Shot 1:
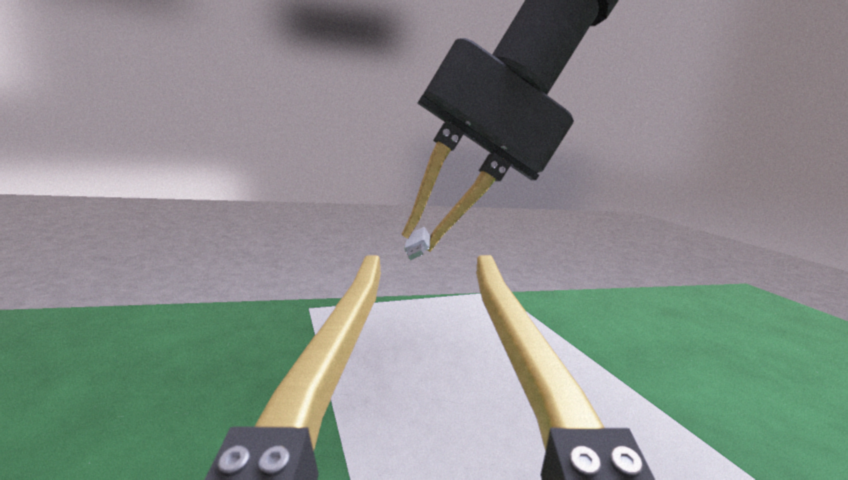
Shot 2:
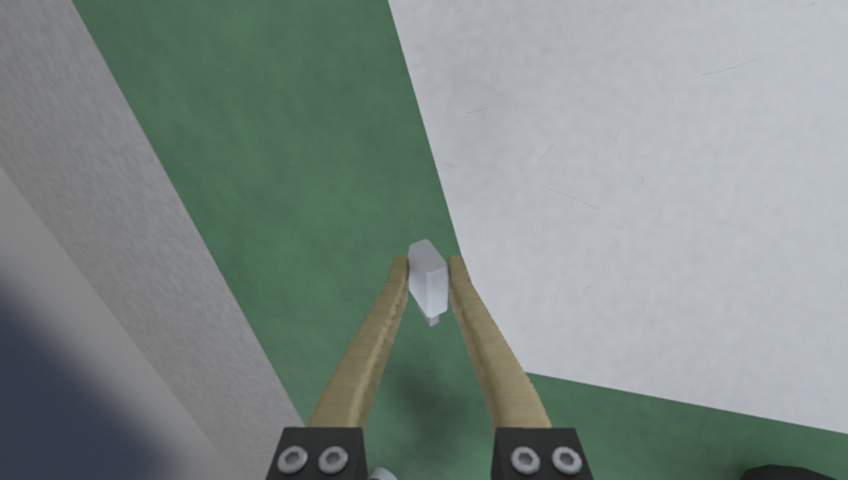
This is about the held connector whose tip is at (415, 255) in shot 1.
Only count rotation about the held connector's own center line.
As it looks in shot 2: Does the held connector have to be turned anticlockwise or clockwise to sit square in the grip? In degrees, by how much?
29° clockwise
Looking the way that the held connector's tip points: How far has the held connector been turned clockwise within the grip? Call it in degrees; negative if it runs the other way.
-29
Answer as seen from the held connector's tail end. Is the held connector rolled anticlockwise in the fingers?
yes
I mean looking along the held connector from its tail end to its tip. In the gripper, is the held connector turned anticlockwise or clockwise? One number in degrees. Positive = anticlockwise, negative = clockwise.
+29
